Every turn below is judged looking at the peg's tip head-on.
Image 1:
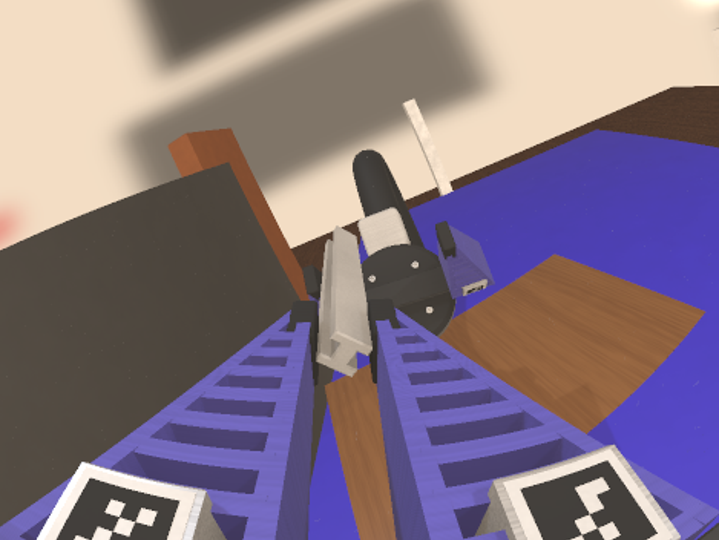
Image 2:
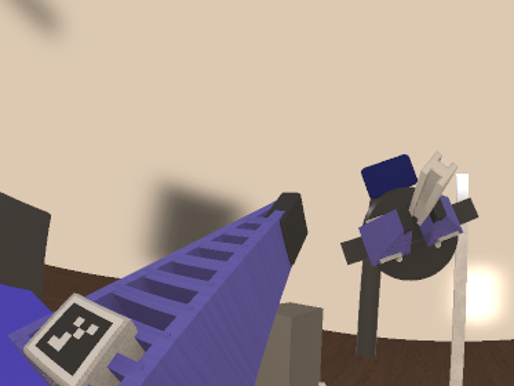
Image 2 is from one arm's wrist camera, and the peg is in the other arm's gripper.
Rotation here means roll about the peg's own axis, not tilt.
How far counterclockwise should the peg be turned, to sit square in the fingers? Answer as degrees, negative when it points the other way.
-32

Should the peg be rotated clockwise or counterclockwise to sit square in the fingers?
Clockwise
